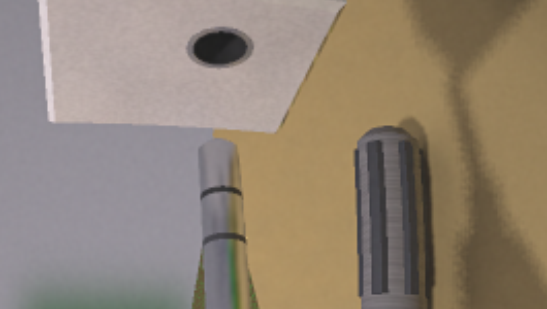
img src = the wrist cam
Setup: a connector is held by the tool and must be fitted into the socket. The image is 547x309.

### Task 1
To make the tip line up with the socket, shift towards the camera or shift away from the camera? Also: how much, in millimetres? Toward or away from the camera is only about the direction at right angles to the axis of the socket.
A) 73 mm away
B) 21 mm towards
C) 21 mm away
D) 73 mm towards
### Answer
B

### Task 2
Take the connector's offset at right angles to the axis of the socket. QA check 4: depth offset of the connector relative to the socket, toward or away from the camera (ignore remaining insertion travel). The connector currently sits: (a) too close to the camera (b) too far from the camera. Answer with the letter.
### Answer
b

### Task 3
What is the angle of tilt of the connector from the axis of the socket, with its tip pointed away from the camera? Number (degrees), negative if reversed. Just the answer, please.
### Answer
1

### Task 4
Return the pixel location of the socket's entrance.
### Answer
(220, 48)

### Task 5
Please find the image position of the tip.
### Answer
(217, 145)

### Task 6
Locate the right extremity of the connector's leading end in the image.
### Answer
(232, 145)

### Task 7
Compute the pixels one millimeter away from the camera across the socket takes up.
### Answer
4.8

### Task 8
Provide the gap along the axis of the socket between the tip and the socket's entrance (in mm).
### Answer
2 mm

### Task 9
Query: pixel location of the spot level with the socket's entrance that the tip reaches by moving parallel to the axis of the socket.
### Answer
(216, 133)
